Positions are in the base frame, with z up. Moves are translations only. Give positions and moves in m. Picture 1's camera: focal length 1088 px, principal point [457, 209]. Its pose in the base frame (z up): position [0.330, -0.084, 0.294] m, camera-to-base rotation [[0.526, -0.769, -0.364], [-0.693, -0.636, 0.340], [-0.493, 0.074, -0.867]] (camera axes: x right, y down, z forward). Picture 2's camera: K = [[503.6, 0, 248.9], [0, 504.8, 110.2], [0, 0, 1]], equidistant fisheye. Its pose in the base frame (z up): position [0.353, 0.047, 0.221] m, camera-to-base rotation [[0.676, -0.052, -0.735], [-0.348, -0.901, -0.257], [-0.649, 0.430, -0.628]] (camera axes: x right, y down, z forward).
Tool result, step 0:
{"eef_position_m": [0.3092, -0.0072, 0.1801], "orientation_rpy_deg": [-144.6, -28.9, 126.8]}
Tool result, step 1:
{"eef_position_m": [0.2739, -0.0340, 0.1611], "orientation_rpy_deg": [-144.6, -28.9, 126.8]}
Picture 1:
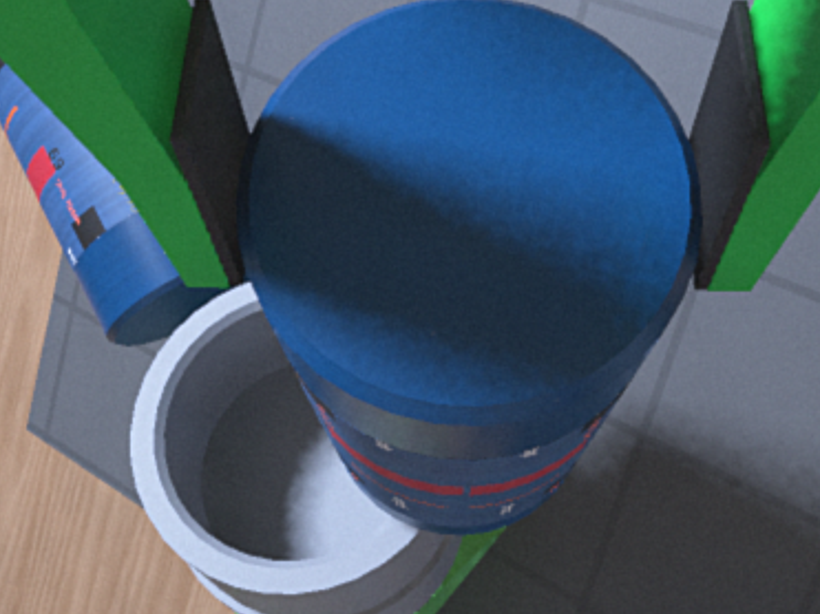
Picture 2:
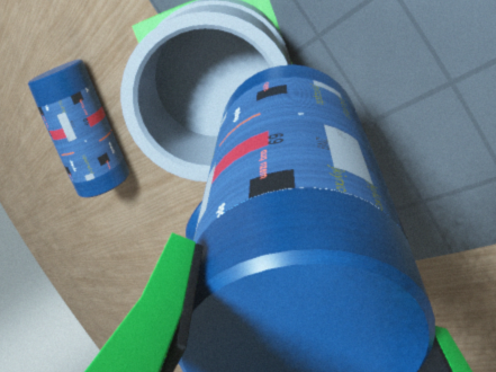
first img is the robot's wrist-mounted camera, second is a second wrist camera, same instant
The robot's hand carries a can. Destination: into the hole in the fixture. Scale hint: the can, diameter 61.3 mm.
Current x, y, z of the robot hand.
[0.2739, -0.0340, 0.1611]
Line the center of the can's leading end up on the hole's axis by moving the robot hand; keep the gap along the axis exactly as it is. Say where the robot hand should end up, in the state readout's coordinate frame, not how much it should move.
[0.2516, -0.0094, 0.1820]
